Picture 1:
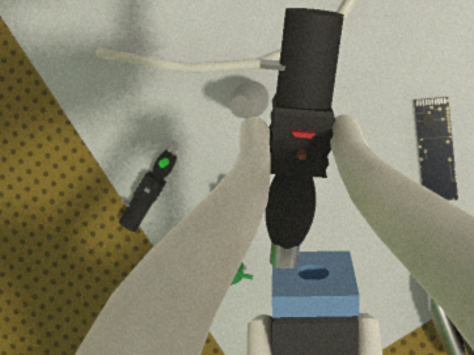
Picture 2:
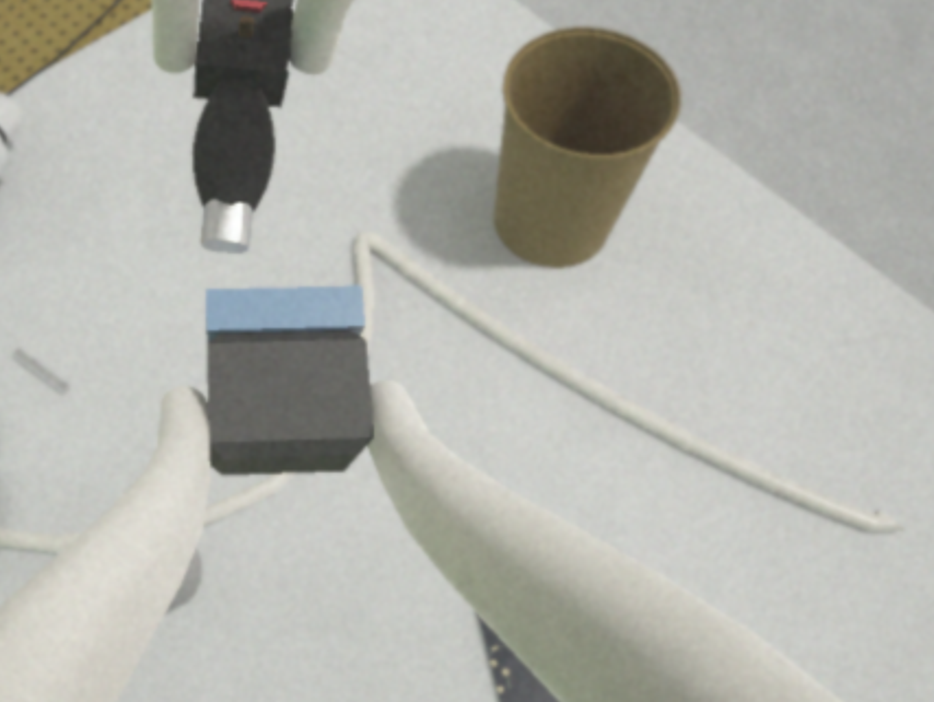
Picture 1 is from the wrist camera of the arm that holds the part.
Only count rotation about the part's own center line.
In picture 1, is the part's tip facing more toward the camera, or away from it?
Away
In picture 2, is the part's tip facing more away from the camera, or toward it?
Toward
